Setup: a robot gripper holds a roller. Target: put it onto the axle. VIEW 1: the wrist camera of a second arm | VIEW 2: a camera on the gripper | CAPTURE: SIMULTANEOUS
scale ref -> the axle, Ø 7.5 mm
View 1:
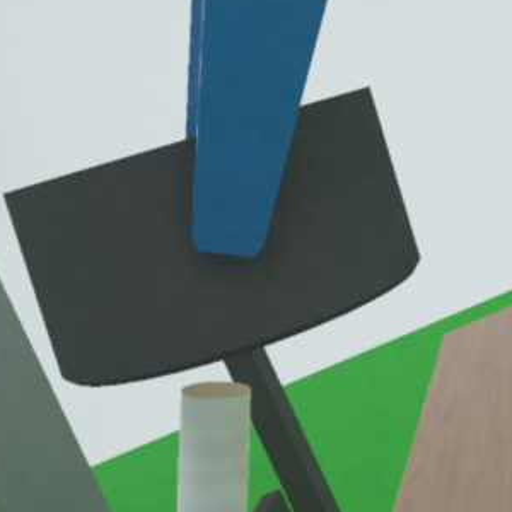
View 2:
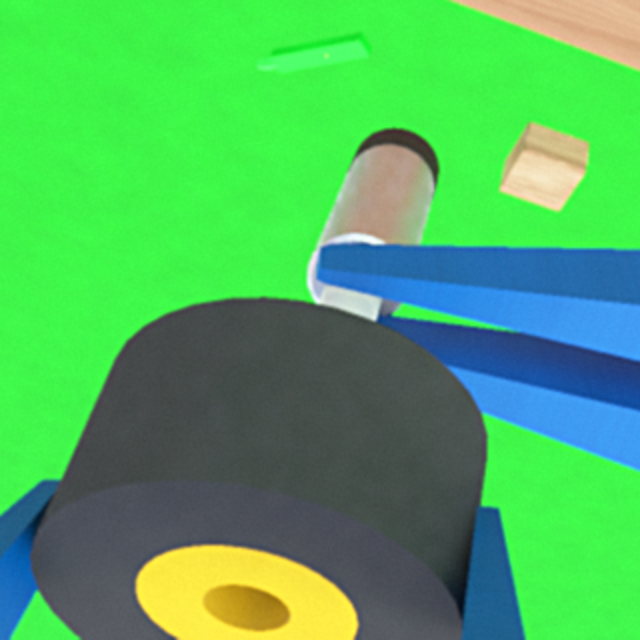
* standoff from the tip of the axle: 8.1 mm
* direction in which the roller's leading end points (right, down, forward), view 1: [0.28, 0.96, 0.06]

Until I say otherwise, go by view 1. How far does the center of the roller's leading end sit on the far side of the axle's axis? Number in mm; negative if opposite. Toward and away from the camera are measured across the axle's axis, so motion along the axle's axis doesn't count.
0.3
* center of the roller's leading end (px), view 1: [248, 316]
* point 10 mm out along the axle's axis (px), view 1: [218, 299]
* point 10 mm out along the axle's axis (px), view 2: [297, 457]
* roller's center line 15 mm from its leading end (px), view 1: [208, 186]
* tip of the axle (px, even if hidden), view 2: [316, 401]
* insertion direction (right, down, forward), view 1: [-0.03, 1.00, 0.02]
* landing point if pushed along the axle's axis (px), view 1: [246, 388]
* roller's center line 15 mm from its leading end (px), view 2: [262, 552]
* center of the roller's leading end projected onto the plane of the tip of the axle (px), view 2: [315, 376]

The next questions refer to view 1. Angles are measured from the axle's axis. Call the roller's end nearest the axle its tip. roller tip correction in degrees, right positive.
-18.5

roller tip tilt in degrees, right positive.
18.5
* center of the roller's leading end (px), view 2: [300, 420]
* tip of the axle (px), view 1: [216, 389]
